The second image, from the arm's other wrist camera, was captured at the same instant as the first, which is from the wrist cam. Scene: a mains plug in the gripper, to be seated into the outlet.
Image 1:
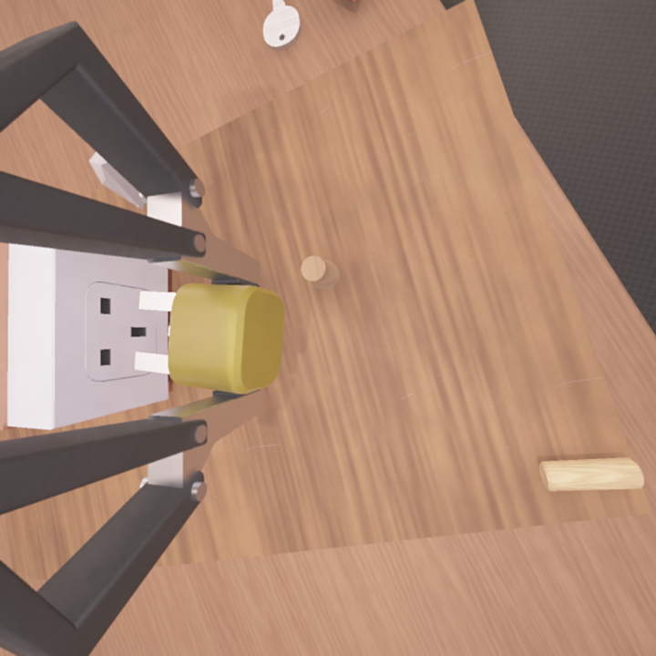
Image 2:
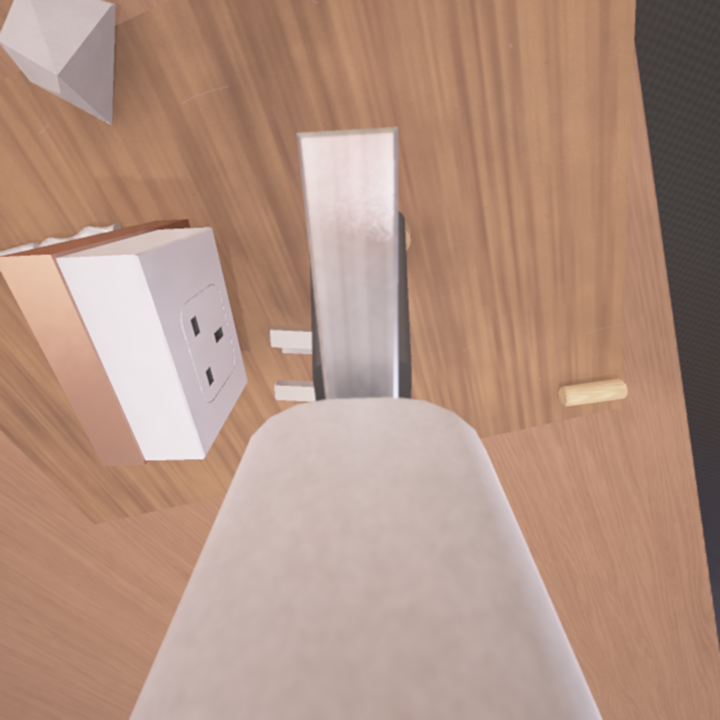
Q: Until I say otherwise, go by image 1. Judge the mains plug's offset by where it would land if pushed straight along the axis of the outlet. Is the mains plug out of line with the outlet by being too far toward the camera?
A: Yes

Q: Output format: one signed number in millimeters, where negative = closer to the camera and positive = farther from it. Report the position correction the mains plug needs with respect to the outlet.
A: 11.6

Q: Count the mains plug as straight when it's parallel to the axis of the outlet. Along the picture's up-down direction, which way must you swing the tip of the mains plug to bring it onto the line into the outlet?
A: Downward
